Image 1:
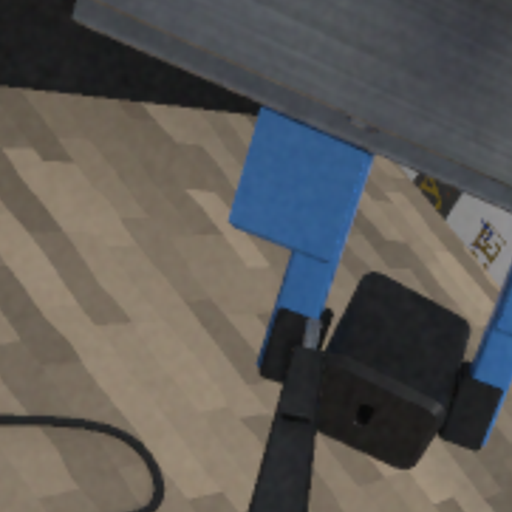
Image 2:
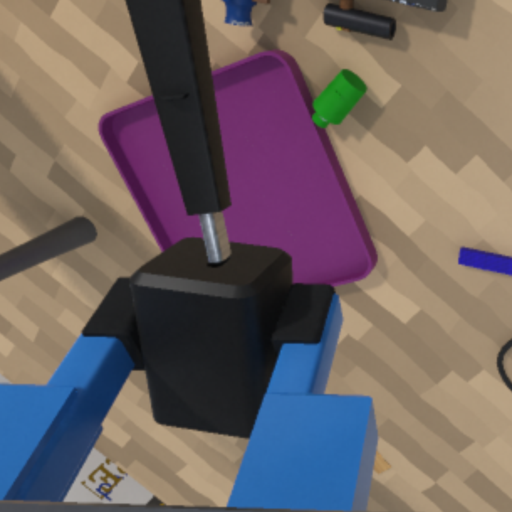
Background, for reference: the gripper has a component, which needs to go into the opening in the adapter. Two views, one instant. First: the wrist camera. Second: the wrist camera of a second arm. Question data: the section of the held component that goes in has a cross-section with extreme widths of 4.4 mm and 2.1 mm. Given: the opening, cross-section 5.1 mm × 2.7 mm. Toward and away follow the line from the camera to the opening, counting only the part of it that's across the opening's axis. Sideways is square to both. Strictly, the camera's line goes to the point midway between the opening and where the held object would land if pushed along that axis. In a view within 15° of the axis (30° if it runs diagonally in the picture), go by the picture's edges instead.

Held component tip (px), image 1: (313,328)
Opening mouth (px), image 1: (363,415)
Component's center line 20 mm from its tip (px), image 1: (296,419)
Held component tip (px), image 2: (220,258)
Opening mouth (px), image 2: (219,260)
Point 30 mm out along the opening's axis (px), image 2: (202,104)
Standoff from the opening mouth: 13.4 mm
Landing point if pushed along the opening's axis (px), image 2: (228,336)
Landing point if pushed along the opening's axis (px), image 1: (334,288)
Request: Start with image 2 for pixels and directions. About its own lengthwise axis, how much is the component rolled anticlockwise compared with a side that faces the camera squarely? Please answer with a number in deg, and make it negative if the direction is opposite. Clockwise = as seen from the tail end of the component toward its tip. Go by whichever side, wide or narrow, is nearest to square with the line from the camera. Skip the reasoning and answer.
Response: -22
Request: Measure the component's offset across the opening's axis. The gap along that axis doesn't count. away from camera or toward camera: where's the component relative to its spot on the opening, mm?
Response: toward camera, 26.5 mm
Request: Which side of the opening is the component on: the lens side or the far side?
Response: the lens side
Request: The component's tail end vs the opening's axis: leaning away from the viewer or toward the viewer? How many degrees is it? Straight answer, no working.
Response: 12° away
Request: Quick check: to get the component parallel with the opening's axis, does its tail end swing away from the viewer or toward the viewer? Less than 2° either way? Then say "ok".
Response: Toward
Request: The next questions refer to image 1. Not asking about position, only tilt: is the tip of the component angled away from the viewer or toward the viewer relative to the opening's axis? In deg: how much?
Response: 7° toward
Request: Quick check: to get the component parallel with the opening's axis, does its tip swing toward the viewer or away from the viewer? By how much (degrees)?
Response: 7° away
